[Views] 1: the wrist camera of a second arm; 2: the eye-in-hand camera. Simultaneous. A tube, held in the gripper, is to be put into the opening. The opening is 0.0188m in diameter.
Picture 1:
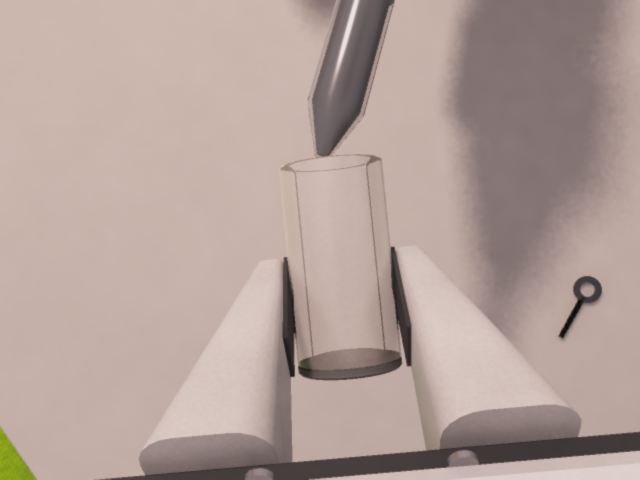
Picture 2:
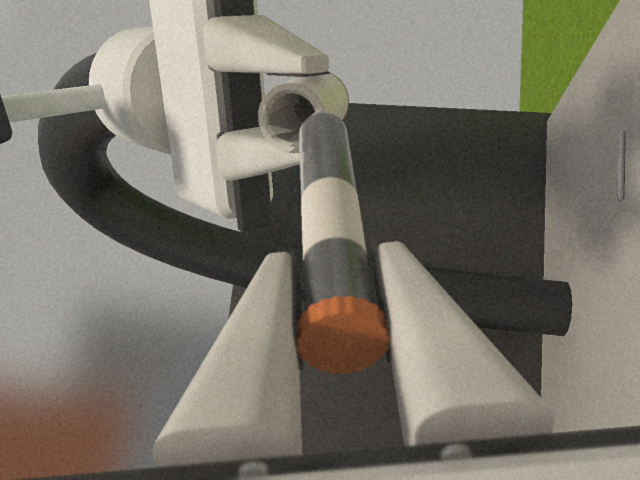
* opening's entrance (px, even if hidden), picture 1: (330, 163)
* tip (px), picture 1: (321, 156)
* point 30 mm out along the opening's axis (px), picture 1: (318, 48)
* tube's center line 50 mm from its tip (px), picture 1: (364, 4)
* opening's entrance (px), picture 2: (291, 118)
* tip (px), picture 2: (321, 114)
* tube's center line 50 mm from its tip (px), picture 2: (328, 192)
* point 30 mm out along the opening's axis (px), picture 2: (268, 133)
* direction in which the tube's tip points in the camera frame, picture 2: [-0.04, -0.64, 0.77]
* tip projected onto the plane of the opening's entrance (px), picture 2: (323, 112)
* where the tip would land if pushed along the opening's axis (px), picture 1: (323, 171)
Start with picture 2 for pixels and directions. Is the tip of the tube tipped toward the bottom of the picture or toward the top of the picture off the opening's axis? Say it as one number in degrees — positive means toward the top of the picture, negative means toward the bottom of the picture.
+19
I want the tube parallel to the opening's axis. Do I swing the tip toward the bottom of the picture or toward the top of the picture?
down
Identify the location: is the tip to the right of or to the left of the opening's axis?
right
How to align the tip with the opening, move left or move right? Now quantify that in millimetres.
left, 12.4 mm
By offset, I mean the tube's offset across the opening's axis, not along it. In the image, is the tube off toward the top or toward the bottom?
Top
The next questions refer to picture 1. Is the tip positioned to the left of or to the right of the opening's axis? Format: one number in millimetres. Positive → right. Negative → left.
-2.0
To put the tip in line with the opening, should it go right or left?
right
